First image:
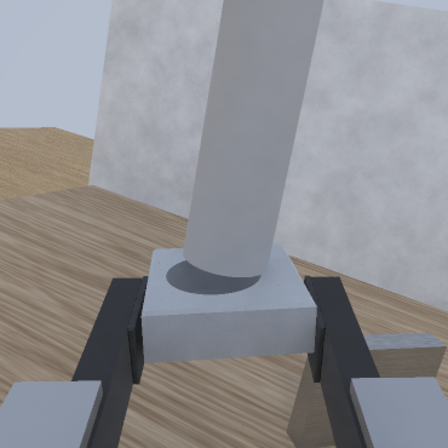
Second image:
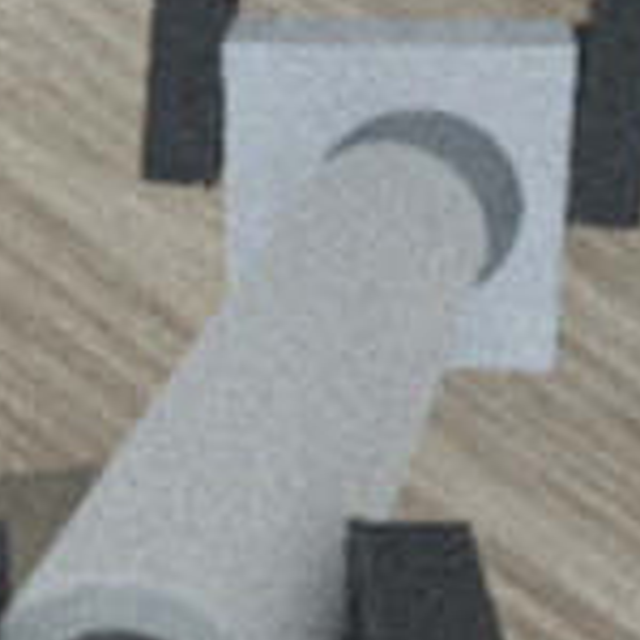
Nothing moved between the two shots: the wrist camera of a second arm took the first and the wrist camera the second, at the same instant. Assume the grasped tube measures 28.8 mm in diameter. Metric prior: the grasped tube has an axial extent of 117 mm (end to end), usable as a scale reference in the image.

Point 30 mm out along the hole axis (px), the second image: [419, 290]
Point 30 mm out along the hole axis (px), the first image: [212, 185]

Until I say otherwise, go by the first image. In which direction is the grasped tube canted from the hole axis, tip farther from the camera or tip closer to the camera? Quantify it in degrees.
0°
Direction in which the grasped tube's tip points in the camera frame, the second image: [0.28, -0.37, 0.88]
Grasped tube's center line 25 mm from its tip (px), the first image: [238, 187]
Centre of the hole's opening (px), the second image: [416, 209]

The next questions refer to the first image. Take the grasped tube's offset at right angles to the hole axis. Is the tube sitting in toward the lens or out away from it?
out

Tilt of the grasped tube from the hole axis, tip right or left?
Left

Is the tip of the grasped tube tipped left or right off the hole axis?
Left
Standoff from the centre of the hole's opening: 4 mm
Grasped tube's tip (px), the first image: [225, 258]
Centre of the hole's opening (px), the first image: [213, 273]

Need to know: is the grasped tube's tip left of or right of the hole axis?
Right

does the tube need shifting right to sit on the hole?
no
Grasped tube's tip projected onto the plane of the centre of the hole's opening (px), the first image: [225, 269]
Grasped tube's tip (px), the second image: [387, 235]
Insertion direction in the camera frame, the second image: [0.10, -0.39, 0.92]
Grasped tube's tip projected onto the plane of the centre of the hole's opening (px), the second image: [387, 225]

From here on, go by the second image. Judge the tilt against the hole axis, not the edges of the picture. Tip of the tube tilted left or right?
Right

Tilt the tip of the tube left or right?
Left
